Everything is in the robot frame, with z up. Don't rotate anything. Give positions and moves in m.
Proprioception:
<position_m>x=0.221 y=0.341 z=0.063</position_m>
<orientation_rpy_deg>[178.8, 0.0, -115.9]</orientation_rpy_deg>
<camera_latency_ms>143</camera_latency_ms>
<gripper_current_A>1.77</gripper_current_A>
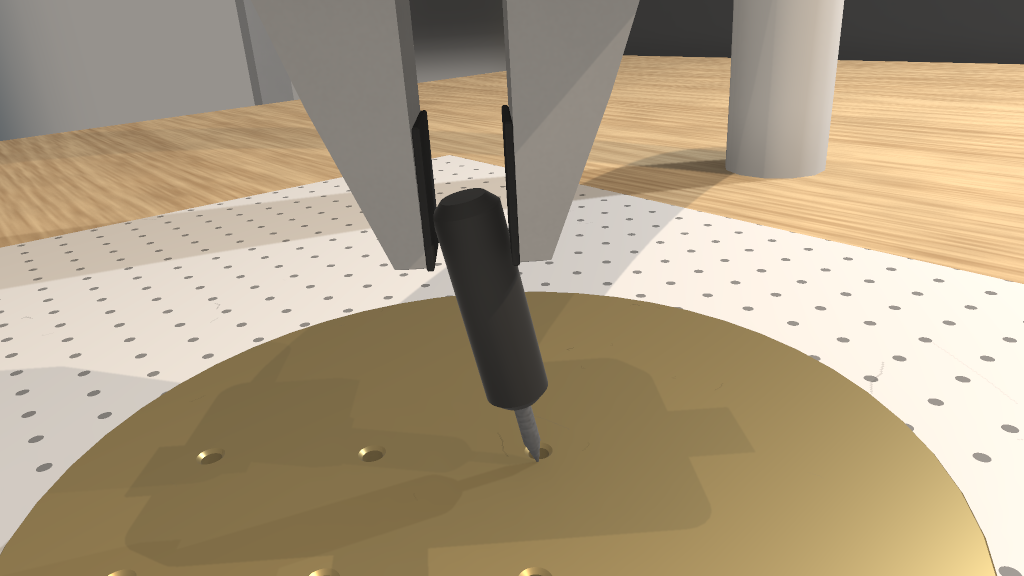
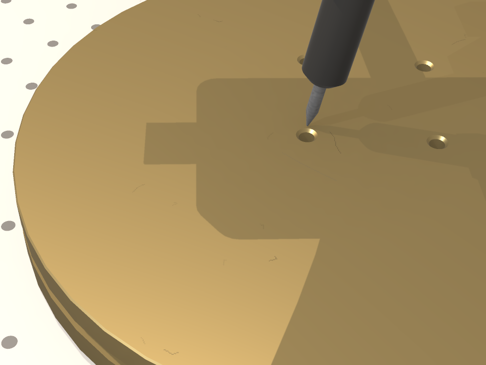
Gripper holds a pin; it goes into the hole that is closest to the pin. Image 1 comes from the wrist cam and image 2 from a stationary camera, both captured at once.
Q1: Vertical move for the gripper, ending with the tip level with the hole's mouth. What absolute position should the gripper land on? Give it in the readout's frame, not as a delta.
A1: x=0.221 y=0.341 z=0.063

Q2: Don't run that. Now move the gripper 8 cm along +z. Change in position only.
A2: x=0.000 y=0.000 z=0.080
